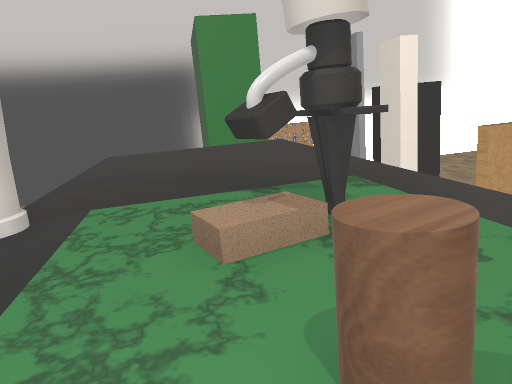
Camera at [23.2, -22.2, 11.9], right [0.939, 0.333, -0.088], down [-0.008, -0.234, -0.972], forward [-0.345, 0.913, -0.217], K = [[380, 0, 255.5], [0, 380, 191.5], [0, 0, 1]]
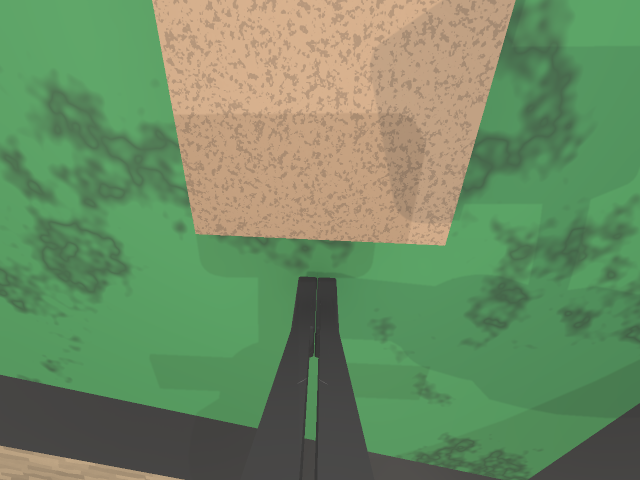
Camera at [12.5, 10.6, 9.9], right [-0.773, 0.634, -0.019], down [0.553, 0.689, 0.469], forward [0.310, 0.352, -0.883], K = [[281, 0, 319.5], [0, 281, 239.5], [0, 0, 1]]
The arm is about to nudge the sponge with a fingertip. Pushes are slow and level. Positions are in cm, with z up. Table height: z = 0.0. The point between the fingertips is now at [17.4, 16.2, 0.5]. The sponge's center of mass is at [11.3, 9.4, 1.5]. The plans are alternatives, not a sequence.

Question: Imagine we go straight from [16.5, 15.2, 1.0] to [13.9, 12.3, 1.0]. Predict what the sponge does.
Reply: It slides along with almost no turn.

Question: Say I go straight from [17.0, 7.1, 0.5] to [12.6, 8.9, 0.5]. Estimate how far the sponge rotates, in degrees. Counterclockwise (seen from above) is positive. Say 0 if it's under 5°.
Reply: 0

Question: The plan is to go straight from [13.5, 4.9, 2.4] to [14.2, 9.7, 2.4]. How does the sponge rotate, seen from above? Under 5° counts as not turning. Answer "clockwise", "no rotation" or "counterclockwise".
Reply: counterclockwise

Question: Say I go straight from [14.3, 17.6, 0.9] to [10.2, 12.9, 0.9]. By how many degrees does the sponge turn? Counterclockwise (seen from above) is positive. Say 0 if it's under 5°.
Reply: 18

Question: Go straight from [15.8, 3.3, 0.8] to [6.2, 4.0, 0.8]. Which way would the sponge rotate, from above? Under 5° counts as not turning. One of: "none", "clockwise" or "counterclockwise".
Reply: clockwise

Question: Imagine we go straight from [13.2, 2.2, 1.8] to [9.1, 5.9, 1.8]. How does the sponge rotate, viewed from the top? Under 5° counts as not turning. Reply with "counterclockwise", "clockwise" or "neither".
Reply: clockwise

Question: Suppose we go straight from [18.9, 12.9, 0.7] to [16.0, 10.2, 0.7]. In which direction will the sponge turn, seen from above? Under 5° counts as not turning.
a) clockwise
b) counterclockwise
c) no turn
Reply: a

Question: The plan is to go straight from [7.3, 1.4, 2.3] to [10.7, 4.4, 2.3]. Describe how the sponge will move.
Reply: It slides, and turns counterclockwise by about 10° (seen from above).

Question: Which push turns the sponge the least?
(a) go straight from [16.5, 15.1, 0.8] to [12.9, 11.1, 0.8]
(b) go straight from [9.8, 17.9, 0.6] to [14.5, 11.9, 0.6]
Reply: (a)

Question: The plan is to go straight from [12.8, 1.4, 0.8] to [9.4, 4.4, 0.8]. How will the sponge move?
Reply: It slides, and turns clockwise by about 15° (seen from above).
